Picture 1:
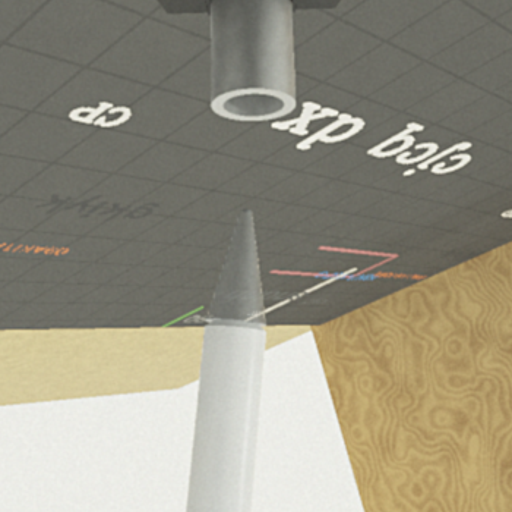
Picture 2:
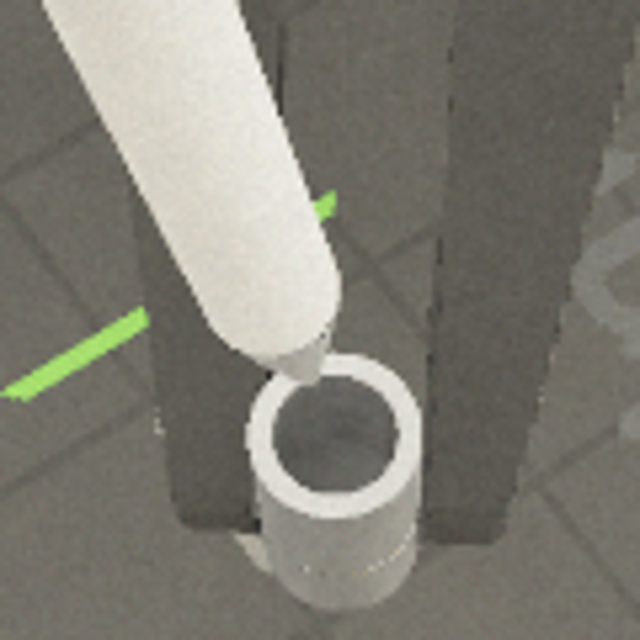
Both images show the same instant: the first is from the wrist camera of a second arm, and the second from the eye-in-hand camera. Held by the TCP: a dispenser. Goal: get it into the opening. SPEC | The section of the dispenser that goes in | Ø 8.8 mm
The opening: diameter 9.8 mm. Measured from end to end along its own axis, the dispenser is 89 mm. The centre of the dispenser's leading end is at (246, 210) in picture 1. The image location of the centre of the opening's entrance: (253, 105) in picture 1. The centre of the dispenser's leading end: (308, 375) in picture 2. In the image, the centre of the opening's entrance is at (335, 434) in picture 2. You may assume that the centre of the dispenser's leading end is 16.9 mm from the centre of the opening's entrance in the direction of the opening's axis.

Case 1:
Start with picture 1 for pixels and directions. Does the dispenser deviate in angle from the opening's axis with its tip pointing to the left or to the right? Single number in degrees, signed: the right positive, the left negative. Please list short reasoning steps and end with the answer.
Tip at (246, 210)
30 mm back along its center line: (227, 417)
If it were straight, that would be at (250, 418)
The difference has a component of 23.5 px to the left
At about 7.1 px/mm, that's 23.5 / 7.1 = 3.3 mm
Its back end leans asin(3.3 / 30) = 6° that way, so its tip points to the right
Answer: 6

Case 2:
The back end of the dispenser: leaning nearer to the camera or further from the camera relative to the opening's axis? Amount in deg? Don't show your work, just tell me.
Further, 1°

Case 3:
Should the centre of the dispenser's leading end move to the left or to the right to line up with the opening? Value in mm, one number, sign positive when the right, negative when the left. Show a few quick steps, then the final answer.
Tip at (246, 210), opening at (253, 105)
Gap along the axis ≈ 16.9 mm
Pushed straight in, it lands at (244, 107)
Its miss has a component of 9.7 px to the left
Scale that way ≈ 6.3 px/mm
Offset = 9.7 / 6.3 = 1.5 mm
Answer: 1.5

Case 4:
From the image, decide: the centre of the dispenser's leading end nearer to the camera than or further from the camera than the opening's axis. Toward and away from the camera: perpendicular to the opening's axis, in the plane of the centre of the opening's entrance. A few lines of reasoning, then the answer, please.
Picture 1: tip at (246, 210), opening at (253, 105)
Picture 2: tip at (308, 375), opening at (335, 434)
Let g be the gap along the axis, d the offset away from picture 1's camera, and s the offset to the right in picture 1
s ≈ -1.5 mm
In picture 1 it looks 16.0 mm out along the axis: 0.93 g + 0.37 d = 16.0
In picture 2 it looks 4.4 mm out along the axis: 0.3 g - 0.95 d - 0.12 s = 4.4
Solving: g = 16.9 mm, d = 0.9 mm
Answer: Further
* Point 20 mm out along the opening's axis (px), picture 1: (256, 229)
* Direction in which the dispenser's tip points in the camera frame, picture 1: [0.08, -0.95, 0.31]
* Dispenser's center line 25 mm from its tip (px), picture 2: (253, 253)
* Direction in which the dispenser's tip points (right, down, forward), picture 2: [0.19, 0.27, 0.94]
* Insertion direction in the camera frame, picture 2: [0.08, 0.27, 0.96]
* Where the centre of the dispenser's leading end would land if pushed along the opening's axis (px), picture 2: (314, 444)

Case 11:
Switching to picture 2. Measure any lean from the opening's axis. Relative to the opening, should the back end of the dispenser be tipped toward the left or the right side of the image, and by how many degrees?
Toward the right side, 6 degrees

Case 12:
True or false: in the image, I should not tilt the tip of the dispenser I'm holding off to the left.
False
